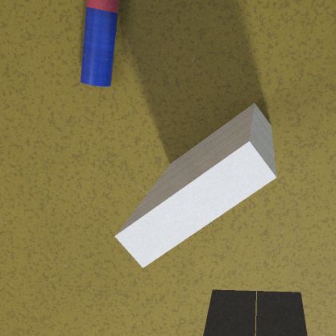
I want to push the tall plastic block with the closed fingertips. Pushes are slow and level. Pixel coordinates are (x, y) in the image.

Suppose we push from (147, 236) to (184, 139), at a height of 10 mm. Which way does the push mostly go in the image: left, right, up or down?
up

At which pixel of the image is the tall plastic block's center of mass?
(209, 169)

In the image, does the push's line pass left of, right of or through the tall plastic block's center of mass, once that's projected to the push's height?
Left of it

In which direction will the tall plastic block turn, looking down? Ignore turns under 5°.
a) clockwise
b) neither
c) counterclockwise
a
